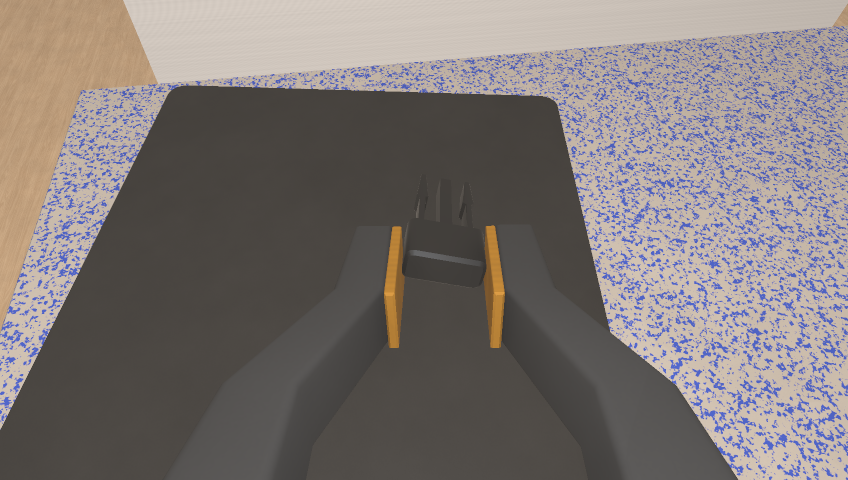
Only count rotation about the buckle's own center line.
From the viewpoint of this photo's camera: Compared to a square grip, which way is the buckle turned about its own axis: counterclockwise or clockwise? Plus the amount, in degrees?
clockwise, 13°
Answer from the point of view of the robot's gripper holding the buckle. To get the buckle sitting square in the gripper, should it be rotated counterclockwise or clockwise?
counterclockwise
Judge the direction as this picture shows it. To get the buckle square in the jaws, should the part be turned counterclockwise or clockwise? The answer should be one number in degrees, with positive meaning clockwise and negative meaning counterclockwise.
-13
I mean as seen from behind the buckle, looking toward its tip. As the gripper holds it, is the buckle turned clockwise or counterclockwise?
clockwise
